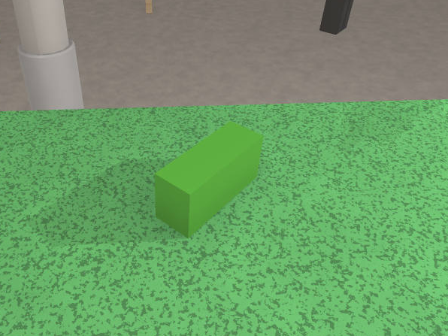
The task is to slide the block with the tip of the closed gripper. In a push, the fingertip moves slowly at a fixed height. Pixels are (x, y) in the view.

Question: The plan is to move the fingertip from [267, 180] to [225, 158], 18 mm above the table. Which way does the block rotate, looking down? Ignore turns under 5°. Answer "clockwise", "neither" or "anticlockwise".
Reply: anticlockwise
